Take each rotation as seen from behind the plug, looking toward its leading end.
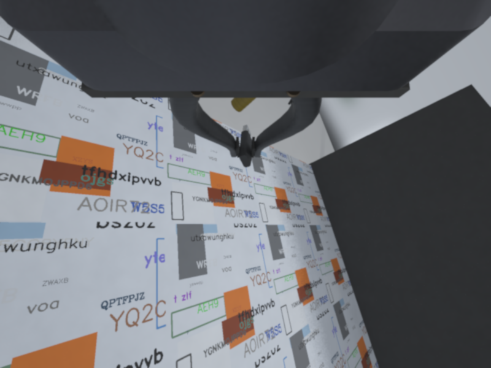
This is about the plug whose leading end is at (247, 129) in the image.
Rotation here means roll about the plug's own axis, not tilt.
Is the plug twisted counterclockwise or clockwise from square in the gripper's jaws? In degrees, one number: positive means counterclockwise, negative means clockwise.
21
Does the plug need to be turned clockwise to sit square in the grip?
Yes
